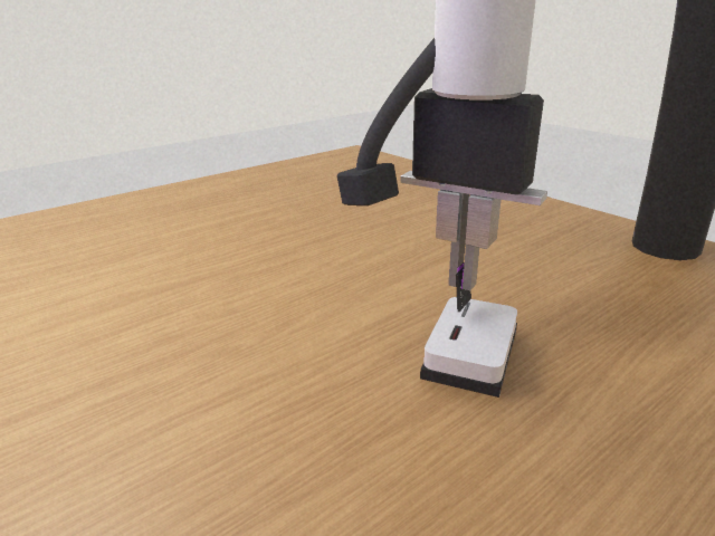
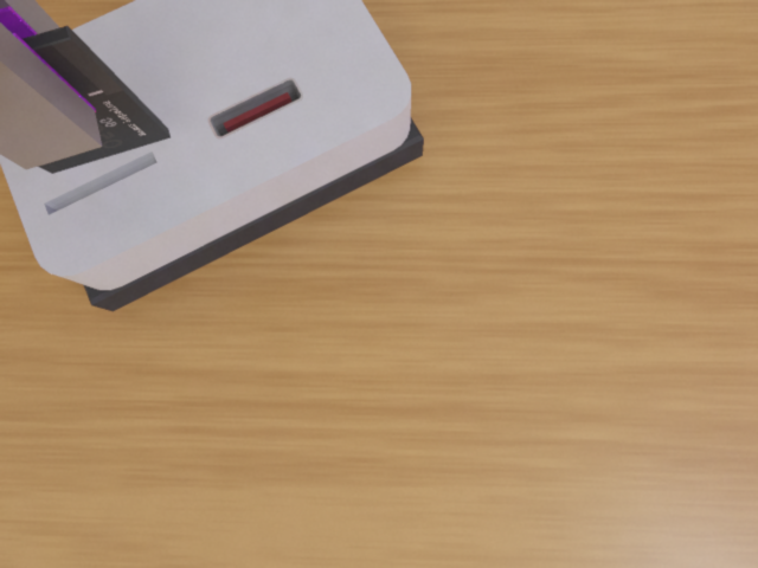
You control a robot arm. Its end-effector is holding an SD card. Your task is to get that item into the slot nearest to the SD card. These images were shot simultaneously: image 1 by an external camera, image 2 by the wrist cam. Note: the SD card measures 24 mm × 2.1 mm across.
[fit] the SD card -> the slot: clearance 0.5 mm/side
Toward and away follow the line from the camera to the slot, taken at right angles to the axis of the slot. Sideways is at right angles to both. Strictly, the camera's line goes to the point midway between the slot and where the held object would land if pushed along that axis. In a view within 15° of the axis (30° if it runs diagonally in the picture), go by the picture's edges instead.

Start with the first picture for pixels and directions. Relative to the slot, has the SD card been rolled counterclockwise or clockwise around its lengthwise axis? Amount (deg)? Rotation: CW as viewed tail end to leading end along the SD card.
clockwise, 10°

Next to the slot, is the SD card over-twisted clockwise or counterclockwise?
clockwise
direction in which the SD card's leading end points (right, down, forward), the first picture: [0.12, 0.91, 0.40]
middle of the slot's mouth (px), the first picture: (465, 309)
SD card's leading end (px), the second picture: (111, 151)
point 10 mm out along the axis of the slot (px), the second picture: (69, 161)
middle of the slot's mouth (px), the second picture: (100, 182)
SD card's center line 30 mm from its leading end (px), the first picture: (463, 270)
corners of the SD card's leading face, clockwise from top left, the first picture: (468, 298), (471, 298), (459, 312), (457, 312)

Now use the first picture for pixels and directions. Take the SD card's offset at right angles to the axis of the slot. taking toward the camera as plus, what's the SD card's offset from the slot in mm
+7.0 mm
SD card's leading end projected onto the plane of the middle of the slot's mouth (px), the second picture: (132, 168)

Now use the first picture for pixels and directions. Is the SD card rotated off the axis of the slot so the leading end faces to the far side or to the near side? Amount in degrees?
near side, 1°
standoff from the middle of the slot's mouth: 7.7 mm
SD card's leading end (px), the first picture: (464, 305)
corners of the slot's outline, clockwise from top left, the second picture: (43, 203), (152, 151), (157, 162), (48, 215)

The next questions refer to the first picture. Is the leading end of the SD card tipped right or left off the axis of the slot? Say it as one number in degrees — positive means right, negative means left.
+6
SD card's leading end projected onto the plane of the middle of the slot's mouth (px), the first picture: (463, 313)

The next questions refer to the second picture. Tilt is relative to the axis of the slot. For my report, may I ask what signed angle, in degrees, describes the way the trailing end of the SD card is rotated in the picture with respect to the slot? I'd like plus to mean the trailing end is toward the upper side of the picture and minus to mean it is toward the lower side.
-3°
